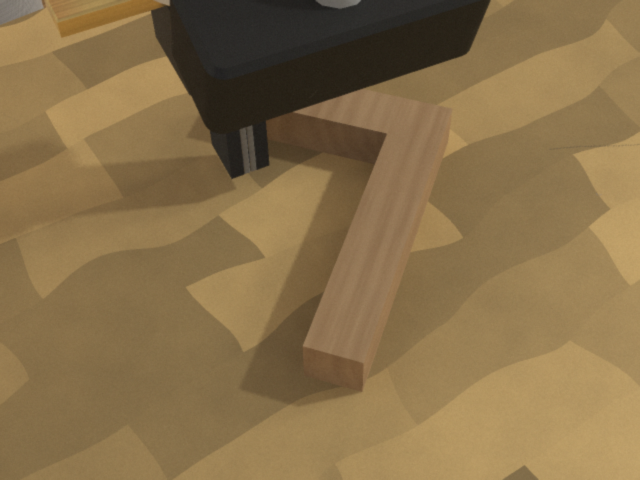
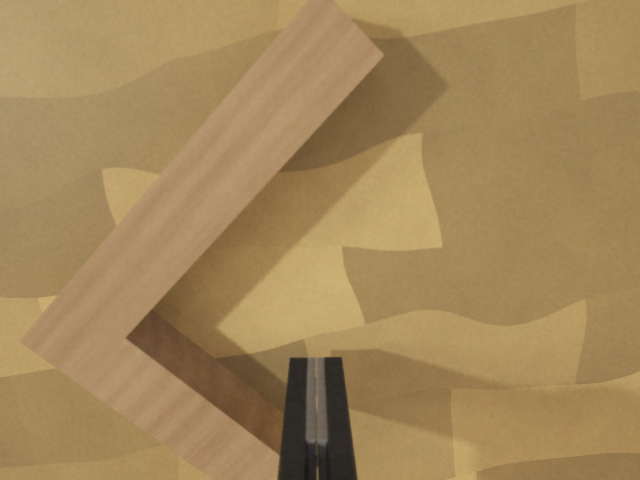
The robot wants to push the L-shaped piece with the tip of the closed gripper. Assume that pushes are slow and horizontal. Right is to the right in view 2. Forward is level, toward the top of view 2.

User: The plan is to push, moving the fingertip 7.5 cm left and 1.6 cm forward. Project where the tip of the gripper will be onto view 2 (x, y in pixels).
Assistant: (27, 334)

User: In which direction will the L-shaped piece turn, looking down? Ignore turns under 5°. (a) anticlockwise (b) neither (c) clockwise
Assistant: c
